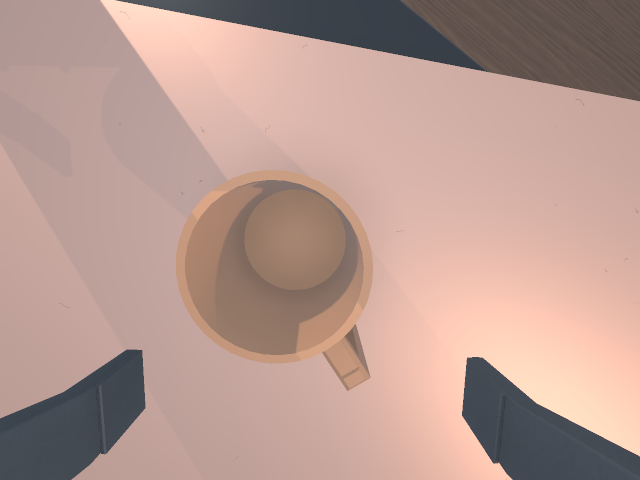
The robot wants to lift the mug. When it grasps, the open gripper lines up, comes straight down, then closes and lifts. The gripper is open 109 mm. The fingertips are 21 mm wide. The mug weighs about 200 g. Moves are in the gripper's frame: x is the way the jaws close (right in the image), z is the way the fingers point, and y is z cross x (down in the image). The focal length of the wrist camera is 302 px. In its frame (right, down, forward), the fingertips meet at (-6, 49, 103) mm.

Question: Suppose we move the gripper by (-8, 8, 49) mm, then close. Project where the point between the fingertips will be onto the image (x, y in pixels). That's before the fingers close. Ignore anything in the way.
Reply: (293, 338)

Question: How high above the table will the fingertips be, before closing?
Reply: 55 mm

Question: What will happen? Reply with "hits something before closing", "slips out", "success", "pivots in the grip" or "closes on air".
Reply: success

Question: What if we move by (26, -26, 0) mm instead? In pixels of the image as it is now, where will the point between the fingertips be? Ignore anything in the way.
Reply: (384, 312)
